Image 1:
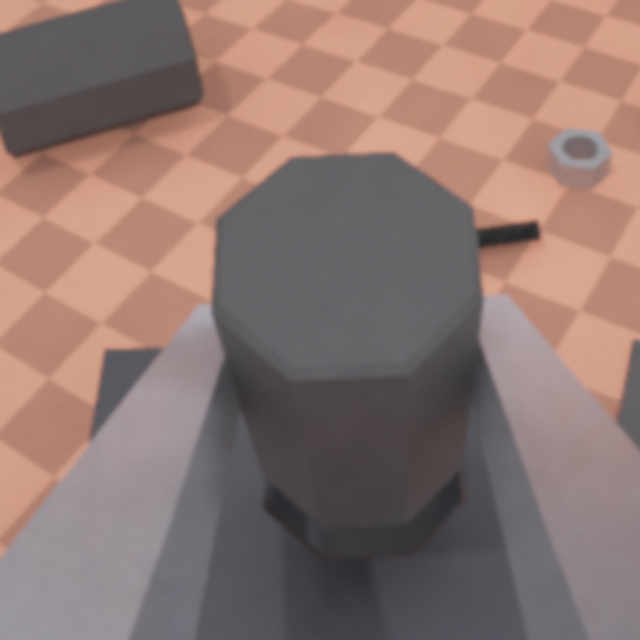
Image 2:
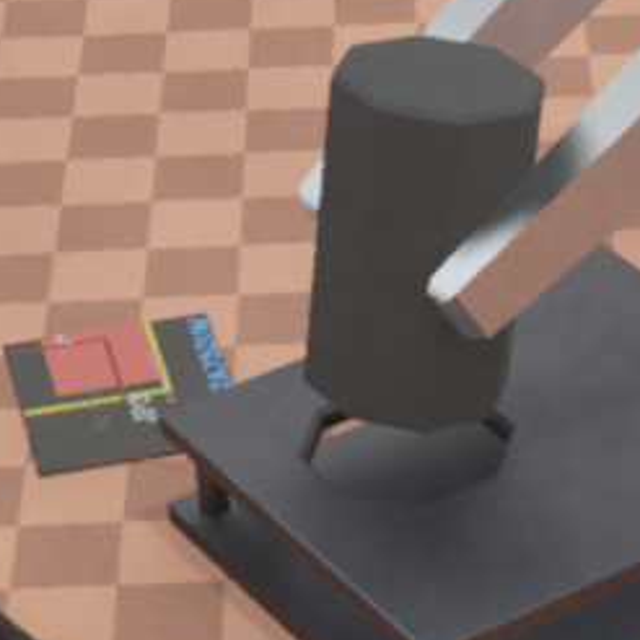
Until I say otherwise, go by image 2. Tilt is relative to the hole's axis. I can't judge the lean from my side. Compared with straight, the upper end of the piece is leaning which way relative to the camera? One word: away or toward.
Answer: away

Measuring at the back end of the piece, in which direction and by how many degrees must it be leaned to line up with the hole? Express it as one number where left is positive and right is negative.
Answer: +8°
